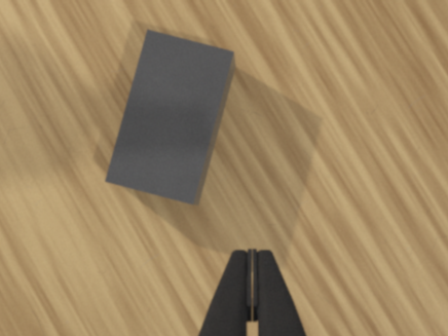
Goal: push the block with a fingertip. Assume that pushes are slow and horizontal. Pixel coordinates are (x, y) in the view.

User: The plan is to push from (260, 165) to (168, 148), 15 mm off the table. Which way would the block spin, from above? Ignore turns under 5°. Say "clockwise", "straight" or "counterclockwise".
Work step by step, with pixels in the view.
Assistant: In the view, it goes mostly left.
The center of mass is at (173, 120).
The push's line passes below the center of mass.
Pushing left, below the center of mass, turns it clockwise.
Answer: clockwise
